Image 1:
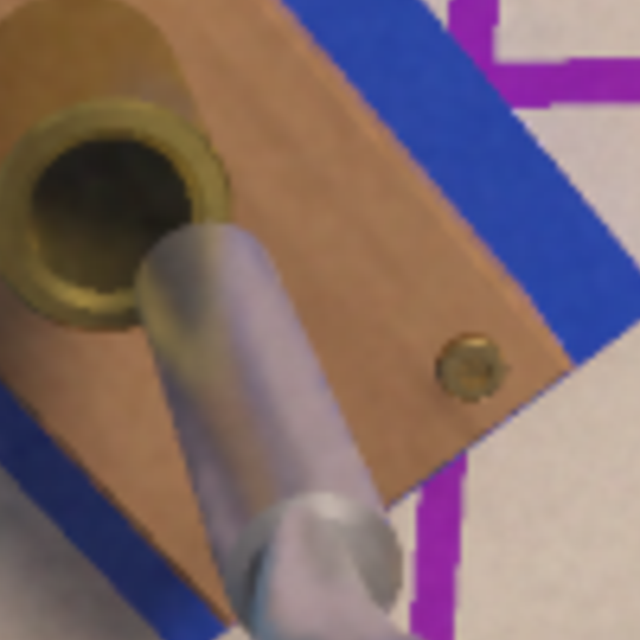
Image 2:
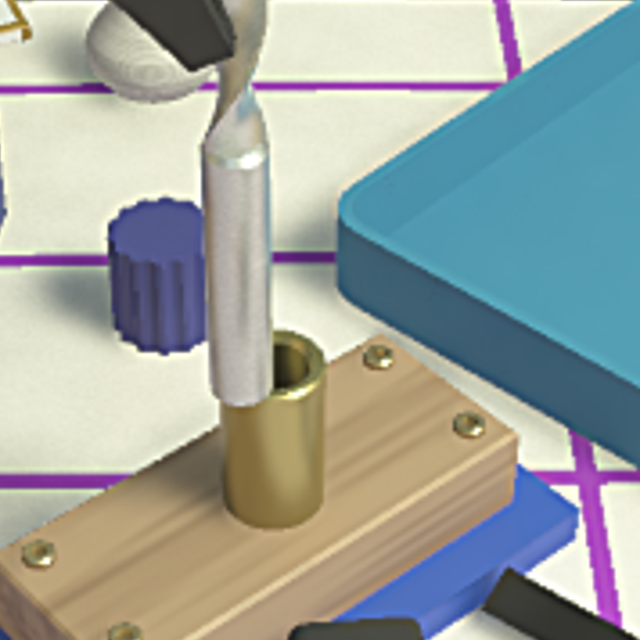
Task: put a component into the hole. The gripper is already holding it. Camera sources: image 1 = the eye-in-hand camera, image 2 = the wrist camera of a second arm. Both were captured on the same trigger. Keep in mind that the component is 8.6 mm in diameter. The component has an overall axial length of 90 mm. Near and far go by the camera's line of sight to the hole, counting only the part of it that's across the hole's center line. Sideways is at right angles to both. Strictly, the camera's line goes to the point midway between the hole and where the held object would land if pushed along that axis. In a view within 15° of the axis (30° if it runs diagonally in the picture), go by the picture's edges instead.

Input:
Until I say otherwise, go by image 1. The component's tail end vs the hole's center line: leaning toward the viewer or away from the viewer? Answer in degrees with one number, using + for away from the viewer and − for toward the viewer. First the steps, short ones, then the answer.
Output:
Leading end at (204, 284)
30 mm back along its center line: (282, 492)
If it were straight, that would be at (281, 489)
The difference has a component of 3.0 px away from the viewer
At about 17.82 px/mm, that's 3.0 / 17.82 = 0.2 mm
Its tail end leans asin(0.2 / 30) = 0° that way
Answer: 0
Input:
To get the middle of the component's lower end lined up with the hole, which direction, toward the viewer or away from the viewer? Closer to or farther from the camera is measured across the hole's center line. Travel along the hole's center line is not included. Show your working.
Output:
Image 1: leading end at (204, 284), hole at (110, 220)
Image 2: leading end at (241, 388), hole at (272, 361)
Let g be the gap along the axis, d the offset away from image 1's camera, and s the offset to the right in image 1
s ≈ 4.0 mm
In image 1 it looks 5.4 mm out along the axis: 0.34 g + 0.94 d - 0.03 s = 5.4
In image 2 it looks -3.6 mm out along the axis: 0.75 g - 0.21 d - 0.62 s = -3.6
Solving: g = 0.1 mm, d = 5.8 mm
Answer: toward
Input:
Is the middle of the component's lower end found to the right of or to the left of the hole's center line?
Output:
right
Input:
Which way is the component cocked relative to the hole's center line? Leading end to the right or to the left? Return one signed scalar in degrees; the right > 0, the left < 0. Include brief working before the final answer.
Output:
Leading end at (204, 284)
30 mm back along its center line: (282, 492)
If it were straight, that would be at (281, 489)
The difference has a component of 0.0 px to the right
At about 20.01 px/mm, that's 0.0 / 20.01 = 0.0 mm
Its tail end leans asin(0.0 / 30) = 0° that way
Answer: 0
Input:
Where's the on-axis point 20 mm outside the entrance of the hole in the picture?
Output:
(148, 341)
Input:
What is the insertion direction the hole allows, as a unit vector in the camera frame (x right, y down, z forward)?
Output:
[0.00, -0.40, 0.92]
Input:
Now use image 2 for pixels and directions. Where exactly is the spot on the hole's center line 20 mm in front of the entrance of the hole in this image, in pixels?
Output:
(271, 246)
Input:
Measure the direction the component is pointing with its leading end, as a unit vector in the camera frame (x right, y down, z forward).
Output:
[-0.01, 0.71, 0.70]
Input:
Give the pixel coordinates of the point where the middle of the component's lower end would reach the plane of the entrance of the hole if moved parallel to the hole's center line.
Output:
(241, 389)
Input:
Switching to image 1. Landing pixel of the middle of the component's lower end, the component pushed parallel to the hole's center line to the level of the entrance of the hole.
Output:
(204, 283)
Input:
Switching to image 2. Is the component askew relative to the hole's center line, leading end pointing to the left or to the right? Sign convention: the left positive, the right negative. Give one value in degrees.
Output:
0
